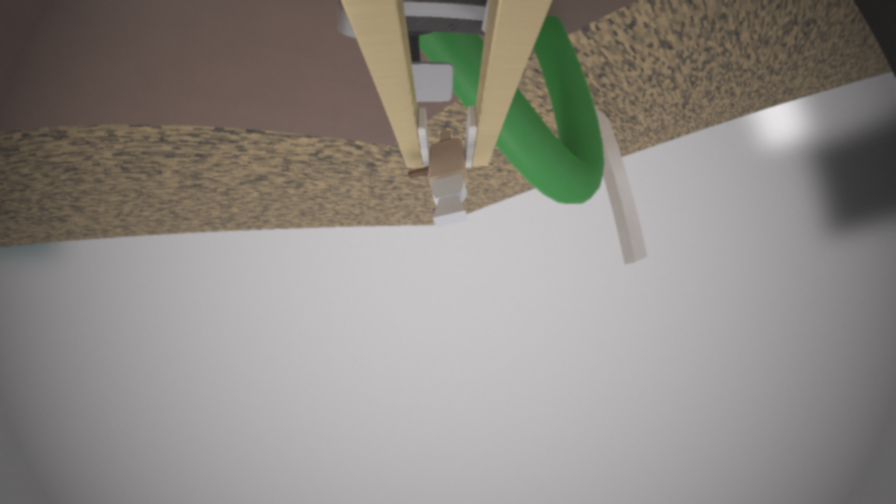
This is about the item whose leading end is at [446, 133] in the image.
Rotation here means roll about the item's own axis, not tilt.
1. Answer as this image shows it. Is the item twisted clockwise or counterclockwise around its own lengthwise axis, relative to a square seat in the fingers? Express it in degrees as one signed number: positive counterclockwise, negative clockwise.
14
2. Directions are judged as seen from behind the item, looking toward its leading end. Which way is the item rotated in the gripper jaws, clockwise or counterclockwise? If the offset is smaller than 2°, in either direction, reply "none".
counterclockwise
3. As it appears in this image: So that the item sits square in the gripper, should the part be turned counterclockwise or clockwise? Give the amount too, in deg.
14° clockwise
